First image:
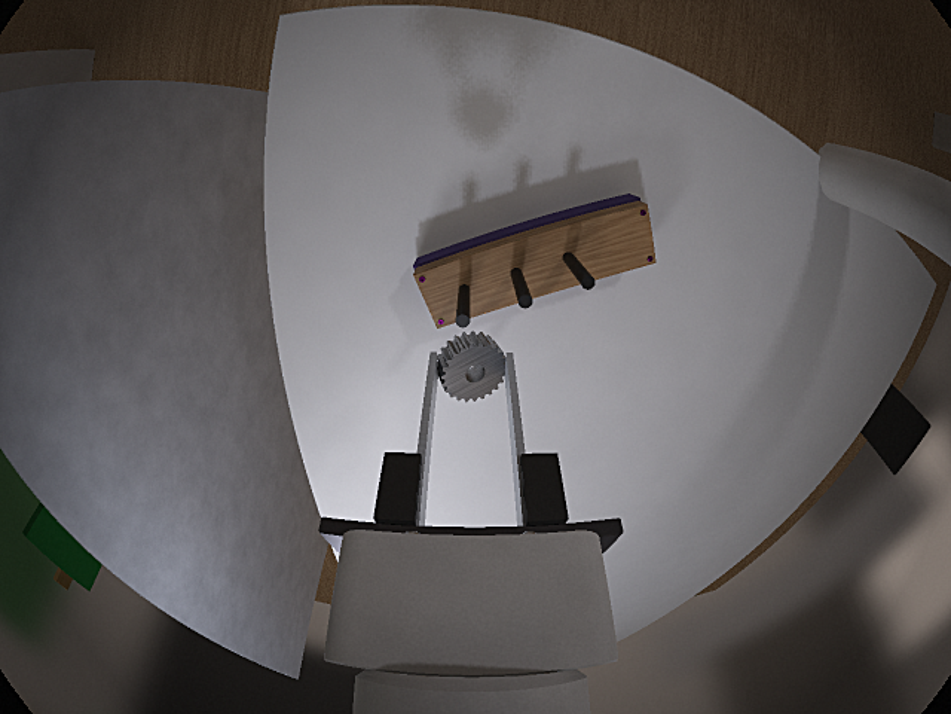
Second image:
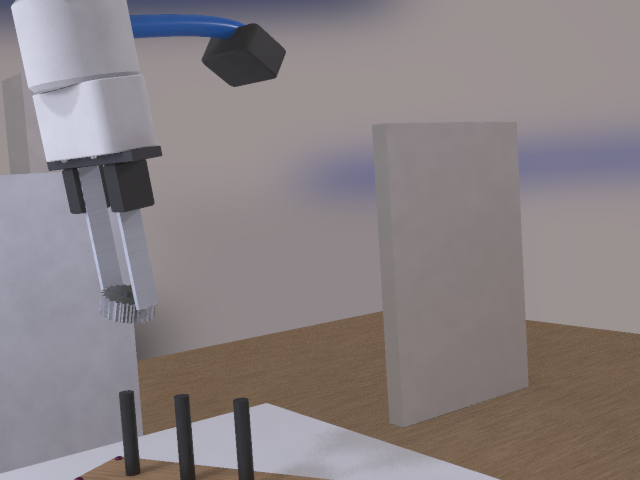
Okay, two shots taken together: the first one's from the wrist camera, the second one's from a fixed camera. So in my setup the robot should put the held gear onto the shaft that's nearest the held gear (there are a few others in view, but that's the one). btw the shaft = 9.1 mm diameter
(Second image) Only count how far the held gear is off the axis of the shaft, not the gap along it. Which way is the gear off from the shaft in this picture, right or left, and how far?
Right, 4.7 mm

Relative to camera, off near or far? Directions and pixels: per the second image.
Near

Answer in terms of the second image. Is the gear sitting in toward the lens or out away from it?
in

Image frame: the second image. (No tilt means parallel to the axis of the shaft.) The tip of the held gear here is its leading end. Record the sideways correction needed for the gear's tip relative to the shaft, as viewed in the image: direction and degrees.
Right, 9.4°

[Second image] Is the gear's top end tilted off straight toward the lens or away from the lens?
Toward the lens, 14.6 degrees.

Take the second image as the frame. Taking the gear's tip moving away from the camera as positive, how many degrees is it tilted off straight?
14.6°

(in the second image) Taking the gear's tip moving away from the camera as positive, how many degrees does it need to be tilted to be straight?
-14.6°
